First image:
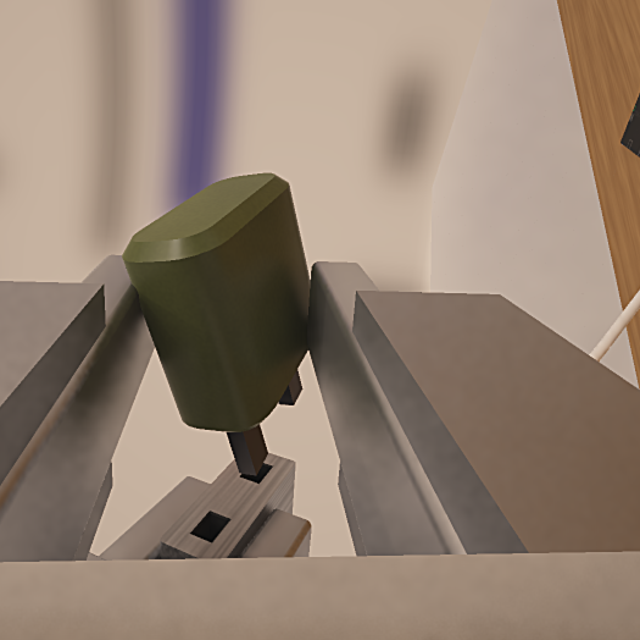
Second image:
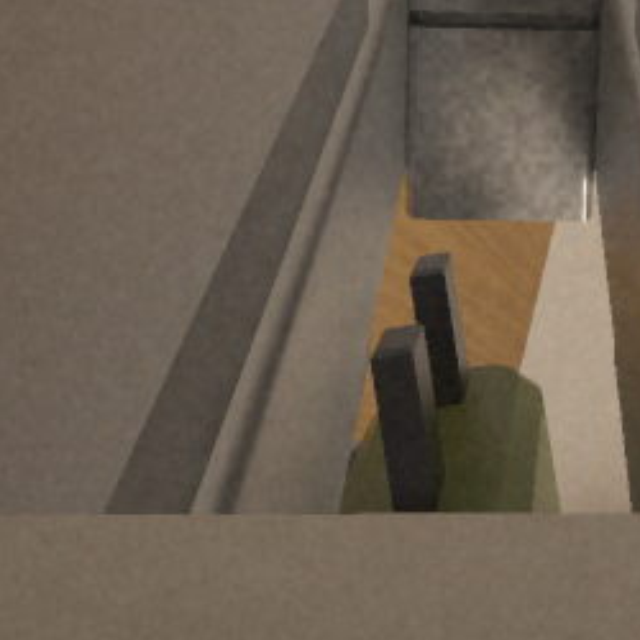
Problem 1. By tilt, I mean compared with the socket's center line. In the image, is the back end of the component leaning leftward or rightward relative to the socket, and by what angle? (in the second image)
Rightward, 10°
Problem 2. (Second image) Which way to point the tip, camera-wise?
Toward the camera.
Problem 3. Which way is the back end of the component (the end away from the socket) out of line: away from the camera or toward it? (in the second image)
Toward it
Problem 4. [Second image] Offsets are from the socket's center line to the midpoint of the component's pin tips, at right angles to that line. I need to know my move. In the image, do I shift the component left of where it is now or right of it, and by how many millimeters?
Right of it, 8.6 mm
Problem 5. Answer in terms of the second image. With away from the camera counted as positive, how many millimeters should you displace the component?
-2.0 mm
